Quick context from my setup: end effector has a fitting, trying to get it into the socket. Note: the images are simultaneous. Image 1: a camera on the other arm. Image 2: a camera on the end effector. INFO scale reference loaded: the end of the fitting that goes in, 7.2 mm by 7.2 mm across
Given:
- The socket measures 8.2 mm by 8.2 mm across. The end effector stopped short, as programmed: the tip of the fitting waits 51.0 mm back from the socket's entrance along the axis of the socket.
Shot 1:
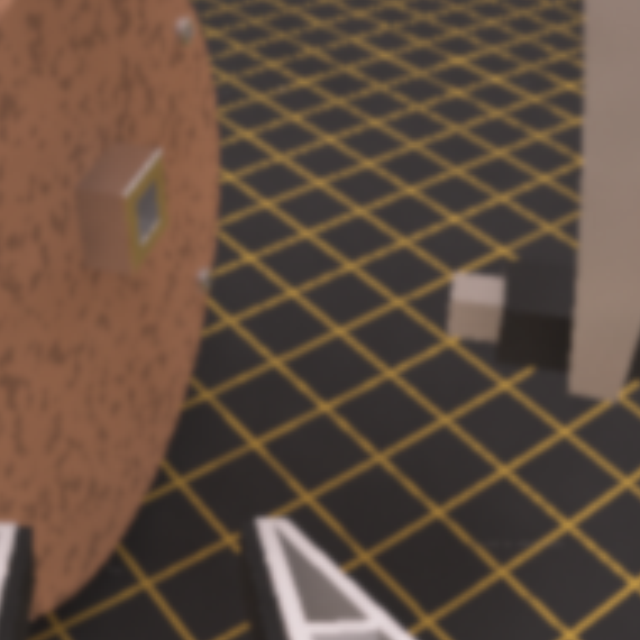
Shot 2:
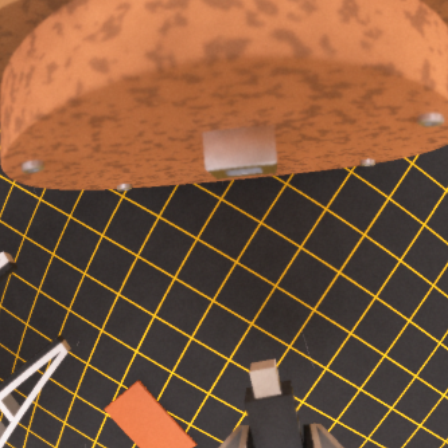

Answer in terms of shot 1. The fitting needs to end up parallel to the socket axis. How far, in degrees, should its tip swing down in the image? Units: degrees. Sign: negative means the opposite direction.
-3
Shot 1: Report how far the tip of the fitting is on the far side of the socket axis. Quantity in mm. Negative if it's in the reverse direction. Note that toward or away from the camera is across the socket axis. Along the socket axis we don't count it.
5
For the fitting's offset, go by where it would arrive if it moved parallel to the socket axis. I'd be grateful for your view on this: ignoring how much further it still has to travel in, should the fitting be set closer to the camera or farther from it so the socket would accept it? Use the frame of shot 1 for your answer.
closer
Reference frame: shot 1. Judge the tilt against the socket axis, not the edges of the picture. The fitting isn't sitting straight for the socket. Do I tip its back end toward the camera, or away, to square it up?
Toward
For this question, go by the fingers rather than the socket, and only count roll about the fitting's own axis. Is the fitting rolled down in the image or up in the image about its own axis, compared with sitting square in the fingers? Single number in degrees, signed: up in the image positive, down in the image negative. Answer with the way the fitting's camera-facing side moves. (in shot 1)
0
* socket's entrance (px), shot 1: (148,211)
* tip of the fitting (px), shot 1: (450,303)
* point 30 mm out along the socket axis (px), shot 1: (323,239)
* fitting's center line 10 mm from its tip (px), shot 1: (512,311)
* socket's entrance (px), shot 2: (243,171)
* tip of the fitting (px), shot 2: (262,365)
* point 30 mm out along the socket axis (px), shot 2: (254,294)
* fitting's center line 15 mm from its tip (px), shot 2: (273,412)
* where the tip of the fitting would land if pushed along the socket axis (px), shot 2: (245,176)
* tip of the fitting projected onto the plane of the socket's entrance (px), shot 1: (152,251)
